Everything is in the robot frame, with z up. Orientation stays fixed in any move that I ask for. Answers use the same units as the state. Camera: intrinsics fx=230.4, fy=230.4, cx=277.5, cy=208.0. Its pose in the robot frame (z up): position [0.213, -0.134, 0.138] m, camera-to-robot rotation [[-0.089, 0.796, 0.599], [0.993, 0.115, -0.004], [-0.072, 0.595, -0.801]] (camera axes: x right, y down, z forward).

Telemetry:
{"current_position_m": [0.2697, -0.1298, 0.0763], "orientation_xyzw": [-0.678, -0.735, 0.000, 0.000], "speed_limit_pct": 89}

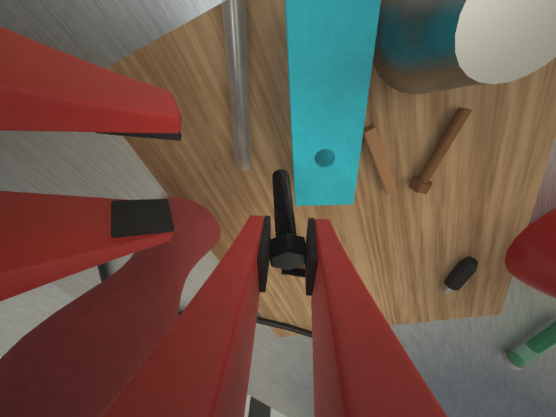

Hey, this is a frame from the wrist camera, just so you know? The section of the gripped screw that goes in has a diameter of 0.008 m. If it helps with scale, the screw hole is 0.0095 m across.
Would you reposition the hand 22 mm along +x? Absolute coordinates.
[0.2917, -0.1298, 0.0763]
